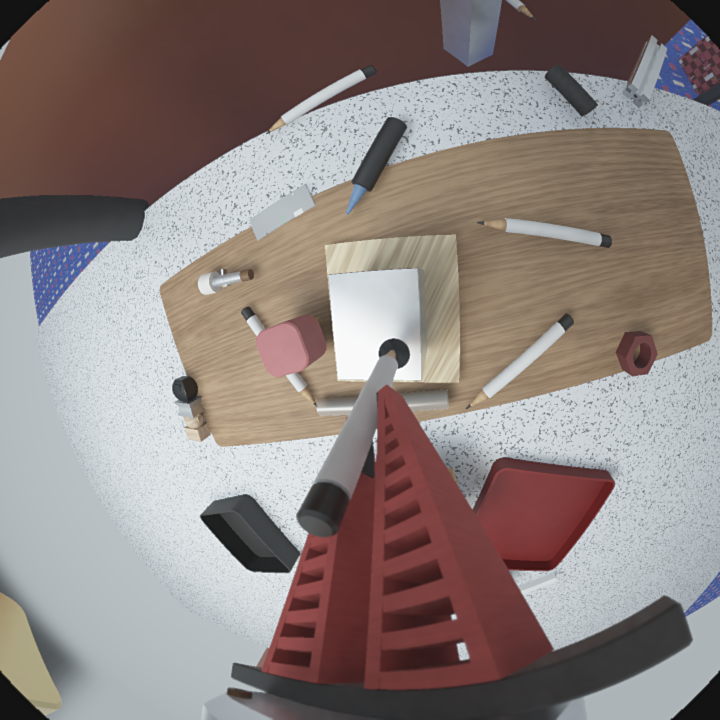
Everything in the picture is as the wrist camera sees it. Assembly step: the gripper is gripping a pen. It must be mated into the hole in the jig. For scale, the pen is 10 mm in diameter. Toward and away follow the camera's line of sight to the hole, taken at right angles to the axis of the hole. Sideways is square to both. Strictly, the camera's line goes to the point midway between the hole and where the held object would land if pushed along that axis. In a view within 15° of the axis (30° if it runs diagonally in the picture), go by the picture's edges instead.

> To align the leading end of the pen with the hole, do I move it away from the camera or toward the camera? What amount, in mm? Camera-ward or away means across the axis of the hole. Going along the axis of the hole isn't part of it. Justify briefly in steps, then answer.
Leading end at (393, 349), hole at (394, 354)
Gap along the axis ≈ 1.4 mm
Pushed straight in, it lands at (394, 348)
Its miss has a component of 4.6 px toward the camera
Scale that way ≈ 1.82 px/mm
Offset = 4.6 / 1.82 = 2.5 mm
So: away, 2.5 mm
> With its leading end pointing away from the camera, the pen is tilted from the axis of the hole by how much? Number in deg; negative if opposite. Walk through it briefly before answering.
Leading end at (393, 349)
50 mm back along its center line: (373, 397)
If it were straight, that would be at (372, 383)
The difference has a component of 12.3 px away from the camera
At about 2.47 px/mm, that's 12.3 / 2.47 = 5.0 mm
Its rear end leans asin(5.0 / 50) = 6° that way, so its leading end points toward the camera
So: -6
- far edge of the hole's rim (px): (386, 367)
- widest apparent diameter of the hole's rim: 33 px
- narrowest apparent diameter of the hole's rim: 31 px
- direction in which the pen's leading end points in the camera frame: [0.25, -0.39, 0.89]
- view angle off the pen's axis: 23°
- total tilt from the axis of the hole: 7°
